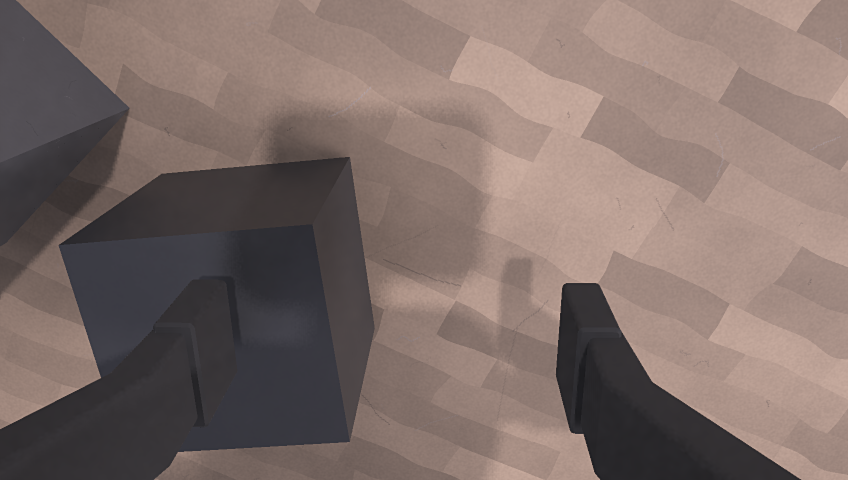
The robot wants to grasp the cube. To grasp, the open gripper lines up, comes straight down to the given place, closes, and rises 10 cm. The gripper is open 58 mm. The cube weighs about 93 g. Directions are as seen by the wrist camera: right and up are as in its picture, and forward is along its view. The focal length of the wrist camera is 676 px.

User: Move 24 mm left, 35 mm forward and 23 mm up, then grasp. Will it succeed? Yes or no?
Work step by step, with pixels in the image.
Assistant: Open fingertips: [169, 208] and [420, 209]
Their height above the table: 13 mm
Way in: a finger hits the cube at [81, 311].
Answer: No
